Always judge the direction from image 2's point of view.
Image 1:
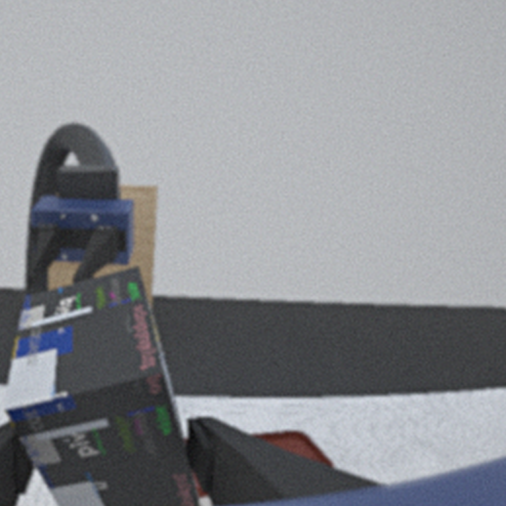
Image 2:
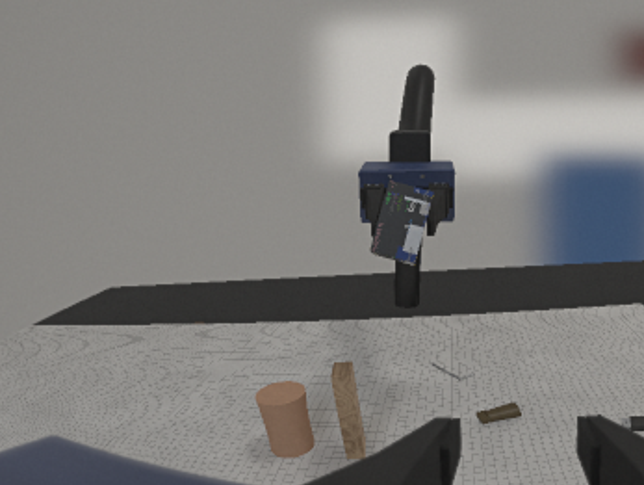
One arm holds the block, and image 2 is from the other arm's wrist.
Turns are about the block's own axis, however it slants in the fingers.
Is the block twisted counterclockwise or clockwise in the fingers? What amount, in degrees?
15° clockwise

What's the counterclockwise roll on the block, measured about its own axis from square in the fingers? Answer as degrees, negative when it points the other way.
-15
